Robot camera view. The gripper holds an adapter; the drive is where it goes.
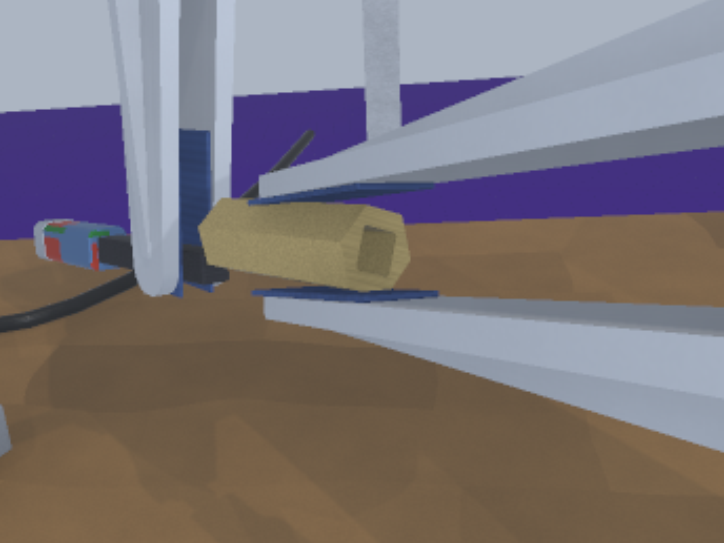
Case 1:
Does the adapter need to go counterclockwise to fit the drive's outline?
Yes
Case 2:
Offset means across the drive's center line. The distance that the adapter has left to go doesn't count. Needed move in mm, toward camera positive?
-3 mm
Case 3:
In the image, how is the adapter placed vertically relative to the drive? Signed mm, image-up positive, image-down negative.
+7 mm
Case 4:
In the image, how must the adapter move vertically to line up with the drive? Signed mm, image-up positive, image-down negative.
-7 mm
